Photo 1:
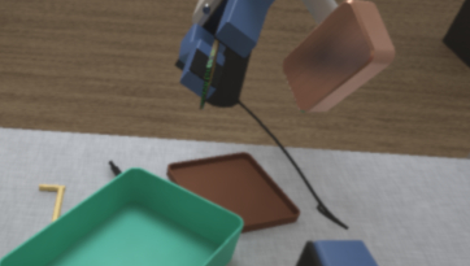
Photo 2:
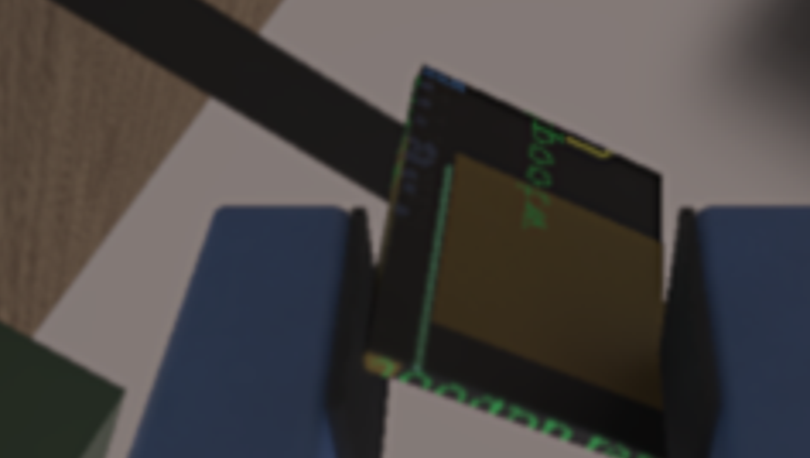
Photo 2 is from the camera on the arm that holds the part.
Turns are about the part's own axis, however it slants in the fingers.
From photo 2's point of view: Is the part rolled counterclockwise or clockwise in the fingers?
Clockwise
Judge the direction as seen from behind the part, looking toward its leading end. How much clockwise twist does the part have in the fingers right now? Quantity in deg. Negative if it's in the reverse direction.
28
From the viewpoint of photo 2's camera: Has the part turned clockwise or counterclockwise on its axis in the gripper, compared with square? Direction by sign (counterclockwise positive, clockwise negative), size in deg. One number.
-28
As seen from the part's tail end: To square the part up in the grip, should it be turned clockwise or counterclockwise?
Counterclockwise
